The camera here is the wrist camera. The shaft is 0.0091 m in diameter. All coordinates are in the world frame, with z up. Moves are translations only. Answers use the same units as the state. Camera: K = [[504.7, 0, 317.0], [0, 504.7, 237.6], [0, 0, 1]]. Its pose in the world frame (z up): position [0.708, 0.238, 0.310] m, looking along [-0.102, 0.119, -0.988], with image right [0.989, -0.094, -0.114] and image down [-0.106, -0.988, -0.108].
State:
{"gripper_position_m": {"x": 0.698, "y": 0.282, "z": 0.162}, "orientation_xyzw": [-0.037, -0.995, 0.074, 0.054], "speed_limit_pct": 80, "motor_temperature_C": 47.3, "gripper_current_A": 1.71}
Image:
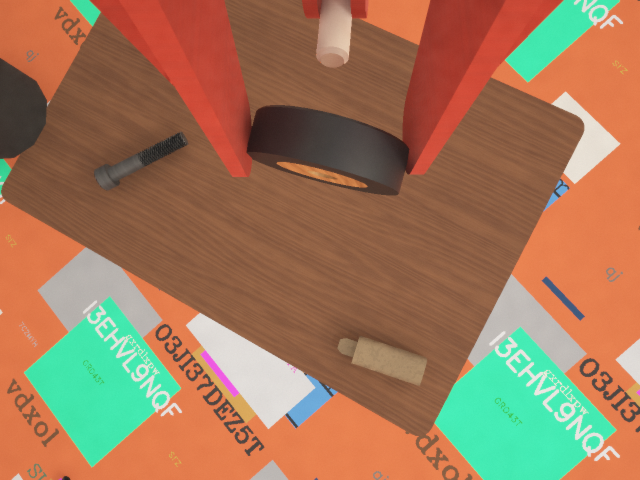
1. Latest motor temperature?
47.3 C

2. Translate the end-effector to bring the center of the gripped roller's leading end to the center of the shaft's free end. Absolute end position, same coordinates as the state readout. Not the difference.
{"x": 0.700, "y": 0.299, "z": 0.171}

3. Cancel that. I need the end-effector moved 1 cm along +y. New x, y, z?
{"x": 0.698, "y": 0.292, "z": 0.162}
